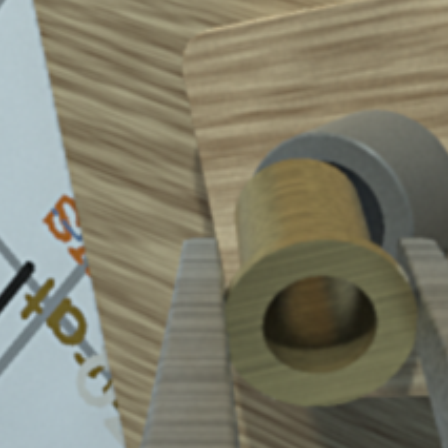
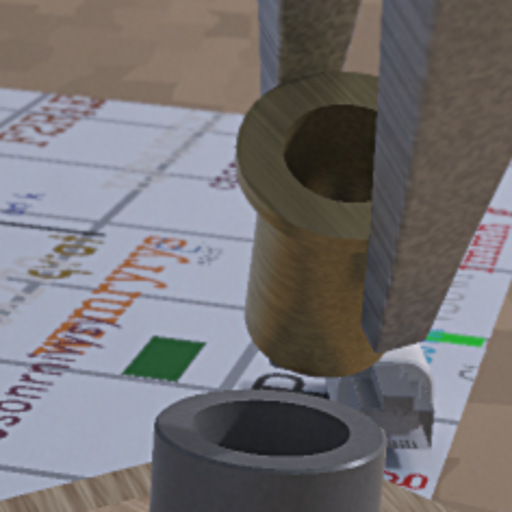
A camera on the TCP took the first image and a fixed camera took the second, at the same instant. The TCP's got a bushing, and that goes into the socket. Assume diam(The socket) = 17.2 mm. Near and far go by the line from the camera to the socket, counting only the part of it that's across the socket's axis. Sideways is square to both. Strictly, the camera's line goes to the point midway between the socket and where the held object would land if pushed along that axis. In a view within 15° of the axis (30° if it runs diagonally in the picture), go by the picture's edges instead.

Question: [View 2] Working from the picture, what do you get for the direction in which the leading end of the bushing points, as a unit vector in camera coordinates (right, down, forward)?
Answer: [-0.05, 0.59, 0.81]
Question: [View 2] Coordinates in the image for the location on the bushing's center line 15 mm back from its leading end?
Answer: (336, 223)
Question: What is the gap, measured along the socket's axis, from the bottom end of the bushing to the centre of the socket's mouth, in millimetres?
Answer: 12
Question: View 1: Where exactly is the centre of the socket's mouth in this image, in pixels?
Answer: (325, 222)
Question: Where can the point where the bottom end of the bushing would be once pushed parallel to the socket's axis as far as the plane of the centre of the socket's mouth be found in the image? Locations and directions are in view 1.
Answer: (336, 194)
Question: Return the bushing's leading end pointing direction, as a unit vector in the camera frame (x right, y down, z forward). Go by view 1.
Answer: [0.00, -0.39, 0.92]
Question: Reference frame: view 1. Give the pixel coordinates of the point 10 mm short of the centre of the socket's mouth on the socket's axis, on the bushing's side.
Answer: (294, 239)
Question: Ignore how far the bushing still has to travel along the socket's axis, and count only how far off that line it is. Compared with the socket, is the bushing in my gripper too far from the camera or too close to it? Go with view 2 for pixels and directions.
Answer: It's too far from the camera.
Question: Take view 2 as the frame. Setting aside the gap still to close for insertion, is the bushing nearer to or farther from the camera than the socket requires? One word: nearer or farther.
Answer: farther
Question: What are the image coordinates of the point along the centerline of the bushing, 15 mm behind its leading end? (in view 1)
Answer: (309, 276)
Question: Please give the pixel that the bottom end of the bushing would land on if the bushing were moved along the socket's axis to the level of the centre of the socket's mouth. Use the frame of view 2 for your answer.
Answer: (311, 428)
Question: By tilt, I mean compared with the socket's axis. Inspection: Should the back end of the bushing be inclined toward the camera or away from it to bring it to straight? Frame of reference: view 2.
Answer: The back end should be inclined 34° away from the camera.
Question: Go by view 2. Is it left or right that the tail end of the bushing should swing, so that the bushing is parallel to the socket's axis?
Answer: Left
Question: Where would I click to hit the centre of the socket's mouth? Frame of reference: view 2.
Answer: (270, 427)
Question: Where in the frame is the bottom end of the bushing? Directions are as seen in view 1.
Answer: (297, 214)
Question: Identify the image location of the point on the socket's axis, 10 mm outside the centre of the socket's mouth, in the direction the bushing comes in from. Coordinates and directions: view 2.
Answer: (277, 338)
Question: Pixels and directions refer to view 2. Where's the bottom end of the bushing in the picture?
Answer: (320, 317)
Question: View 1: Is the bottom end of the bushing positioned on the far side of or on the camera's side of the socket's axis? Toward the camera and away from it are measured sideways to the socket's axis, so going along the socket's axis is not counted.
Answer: Camera's side
